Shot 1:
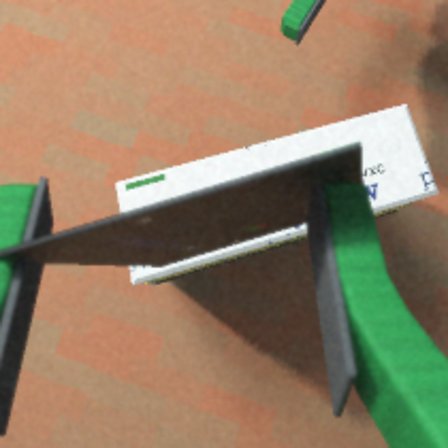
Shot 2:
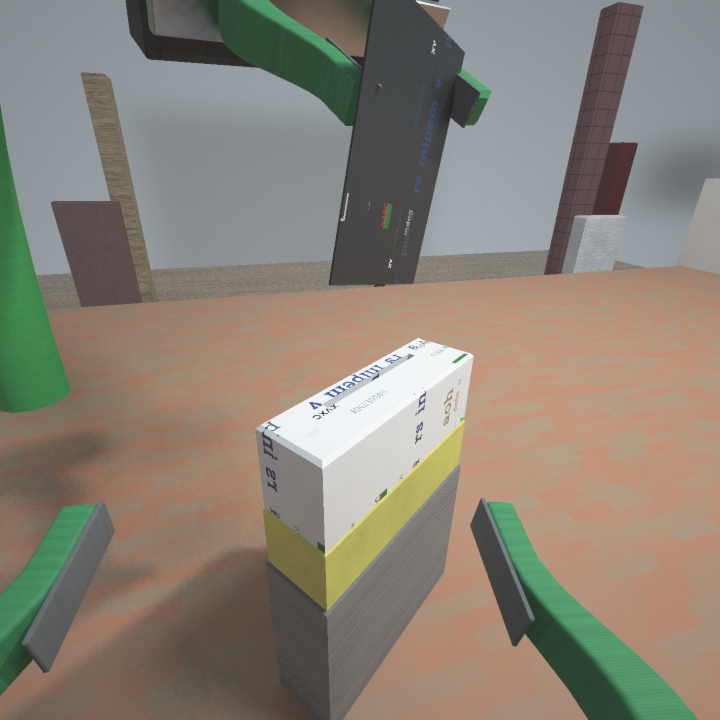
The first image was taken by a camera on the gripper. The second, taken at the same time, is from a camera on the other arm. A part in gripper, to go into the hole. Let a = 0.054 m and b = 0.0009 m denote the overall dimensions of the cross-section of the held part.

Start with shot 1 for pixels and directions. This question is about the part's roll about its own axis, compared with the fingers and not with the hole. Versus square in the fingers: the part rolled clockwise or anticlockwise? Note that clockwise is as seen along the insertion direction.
Anticlockwise

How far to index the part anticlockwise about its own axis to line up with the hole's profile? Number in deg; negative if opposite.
0

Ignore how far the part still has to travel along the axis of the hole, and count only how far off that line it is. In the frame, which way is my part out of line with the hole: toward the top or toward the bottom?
bottom

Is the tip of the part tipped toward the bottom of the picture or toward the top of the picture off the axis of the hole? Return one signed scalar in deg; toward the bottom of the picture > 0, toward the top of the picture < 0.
1

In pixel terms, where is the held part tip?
x=262, y=234

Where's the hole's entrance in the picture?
x=280, y=207

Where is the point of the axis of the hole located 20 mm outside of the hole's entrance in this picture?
x=285, y=201

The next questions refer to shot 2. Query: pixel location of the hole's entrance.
x=373, y=377

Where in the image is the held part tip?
x=376, y=284

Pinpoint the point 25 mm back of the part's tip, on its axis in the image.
x=389, y=216

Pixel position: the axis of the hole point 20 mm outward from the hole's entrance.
x=375, y=329

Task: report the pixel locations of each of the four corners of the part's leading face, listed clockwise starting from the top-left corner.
x=331, y=285, x=409, y=283, x=411, y=284, x=333, y=285

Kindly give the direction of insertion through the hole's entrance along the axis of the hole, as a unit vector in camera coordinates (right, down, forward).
[-0.02, 0.90, 0.43]

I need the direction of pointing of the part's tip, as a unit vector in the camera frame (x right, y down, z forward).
[-0.18, 0.93, 0.33]

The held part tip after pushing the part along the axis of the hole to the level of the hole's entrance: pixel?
x=373, y=364

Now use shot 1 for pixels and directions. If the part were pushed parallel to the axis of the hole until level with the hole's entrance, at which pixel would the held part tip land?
x=256, y=239

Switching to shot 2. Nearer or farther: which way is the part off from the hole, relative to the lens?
Farther

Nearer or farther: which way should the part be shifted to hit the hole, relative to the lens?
Nearer

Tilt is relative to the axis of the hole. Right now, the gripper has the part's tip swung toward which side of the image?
Left

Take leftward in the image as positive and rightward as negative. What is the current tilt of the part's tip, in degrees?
9°
